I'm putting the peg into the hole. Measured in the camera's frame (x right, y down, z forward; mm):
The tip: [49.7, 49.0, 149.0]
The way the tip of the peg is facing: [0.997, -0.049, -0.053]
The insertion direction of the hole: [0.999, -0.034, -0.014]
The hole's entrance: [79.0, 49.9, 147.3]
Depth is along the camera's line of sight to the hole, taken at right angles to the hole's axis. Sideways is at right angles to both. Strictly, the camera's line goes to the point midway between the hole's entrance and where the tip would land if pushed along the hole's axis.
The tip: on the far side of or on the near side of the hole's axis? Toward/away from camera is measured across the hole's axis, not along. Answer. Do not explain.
far side

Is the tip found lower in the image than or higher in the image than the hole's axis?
higher

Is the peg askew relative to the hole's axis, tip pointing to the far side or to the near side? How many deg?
near side, 2°
